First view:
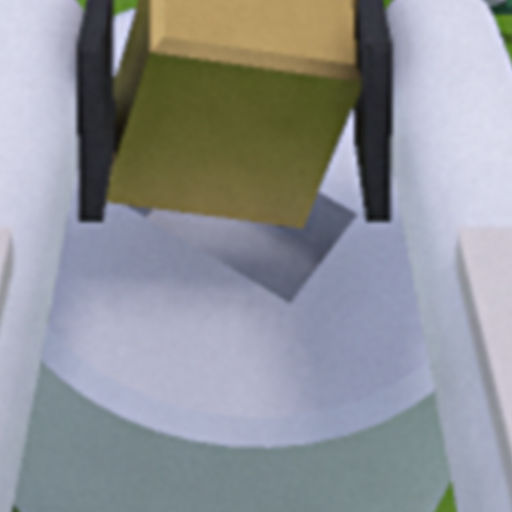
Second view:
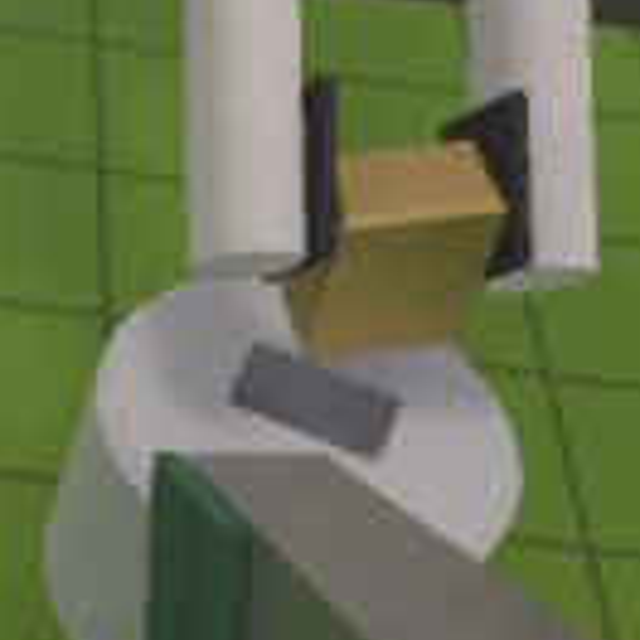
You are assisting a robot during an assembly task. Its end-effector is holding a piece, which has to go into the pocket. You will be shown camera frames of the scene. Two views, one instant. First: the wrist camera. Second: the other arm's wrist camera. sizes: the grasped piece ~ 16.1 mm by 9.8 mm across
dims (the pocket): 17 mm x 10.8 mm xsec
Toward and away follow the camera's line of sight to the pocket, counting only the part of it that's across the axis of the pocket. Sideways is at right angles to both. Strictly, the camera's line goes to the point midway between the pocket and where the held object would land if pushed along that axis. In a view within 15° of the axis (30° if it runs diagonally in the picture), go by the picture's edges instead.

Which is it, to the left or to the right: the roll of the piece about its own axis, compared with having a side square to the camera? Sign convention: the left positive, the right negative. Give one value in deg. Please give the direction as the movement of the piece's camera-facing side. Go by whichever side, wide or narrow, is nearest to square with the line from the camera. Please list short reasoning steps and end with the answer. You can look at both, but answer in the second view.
Across its bottom, its midline runs from (299, 331) to (434, 314)
Square to the camera, that would run from (298, 305) to (436, 340)
So it's rolled about 29° to the right
=> -29
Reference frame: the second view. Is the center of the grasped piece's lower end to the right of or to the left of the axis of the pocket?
right
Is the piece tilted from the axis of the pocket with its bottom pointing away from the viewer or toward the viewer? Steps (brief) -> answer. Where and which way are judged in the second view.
Bottom at (366, 322)
20 mm back along its center line: (409, 180)
If it were straight, that would be at (437, 175)
The difference has a component of 13.2 px toward the viewer
At about 6.33 px/mm, that's 13.2 / 6.33 = 2.1 mm
Its top leans asin(2.1 / 20) = 6° that way, so its bottom points away from the viewer
=> away
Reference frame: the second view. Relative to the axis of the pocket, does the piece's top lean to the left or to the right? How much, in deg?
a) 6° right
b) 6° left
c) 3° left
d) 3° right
b
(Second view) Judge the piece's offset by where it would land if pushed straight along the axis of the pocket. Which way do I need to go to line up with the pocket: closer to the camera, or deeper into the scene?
Closer to the camera.
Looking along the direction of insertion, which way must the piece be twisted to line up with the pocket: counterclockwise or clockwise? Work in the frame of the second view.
clockwise
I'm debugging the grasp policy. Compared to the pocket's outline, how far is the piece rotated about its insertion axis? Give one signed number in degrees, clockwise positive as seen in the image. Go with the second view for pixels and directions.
-33°
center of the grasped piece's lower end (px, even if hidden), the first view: (201, 171)
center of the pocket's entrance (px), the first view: (238, 207)
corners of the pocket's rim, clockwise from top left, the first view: (189, 117), (358, 214), (290, 303), (118, 200)
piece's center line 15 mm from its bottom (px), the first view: (243, 53)
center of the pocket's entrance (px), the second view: (315, 400)
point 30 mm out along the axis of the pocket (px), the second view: (416, 184)
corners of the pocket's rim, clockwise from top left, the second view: (254, 339), (403, 399), (379, 464), (225, 401)
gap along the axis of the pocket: 8.8 mm
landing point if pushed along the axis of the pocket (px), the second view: (339, 380)
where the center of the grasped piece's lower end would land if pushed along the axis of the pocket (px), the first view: (194, 233)
